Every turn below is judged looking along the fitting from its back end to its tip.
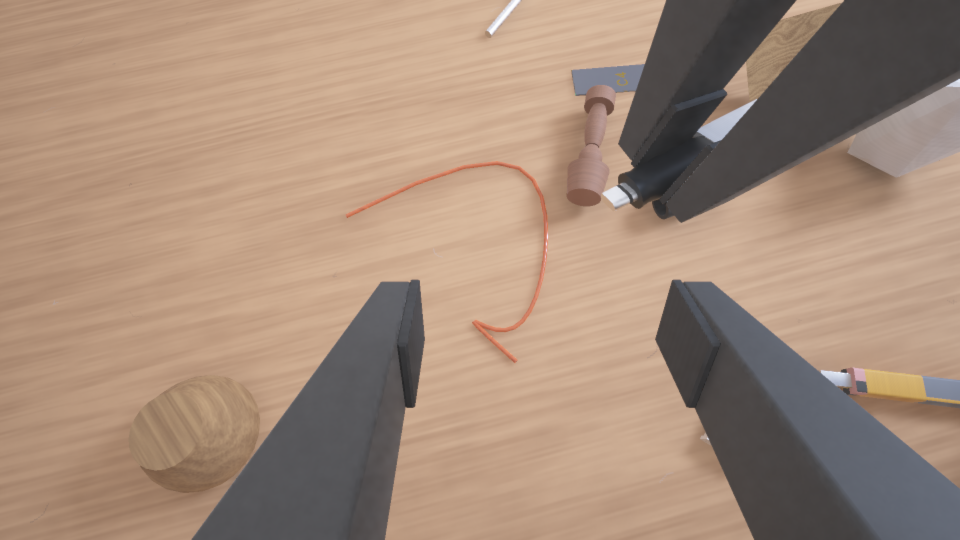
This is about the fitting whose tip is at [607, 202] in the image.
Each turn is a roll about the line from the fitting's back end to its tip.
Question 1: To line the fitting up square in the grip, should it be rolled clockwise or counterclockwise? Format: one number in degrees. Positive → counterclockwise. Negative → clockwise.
23.2
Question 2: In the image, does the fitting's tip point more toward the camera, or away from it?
toward
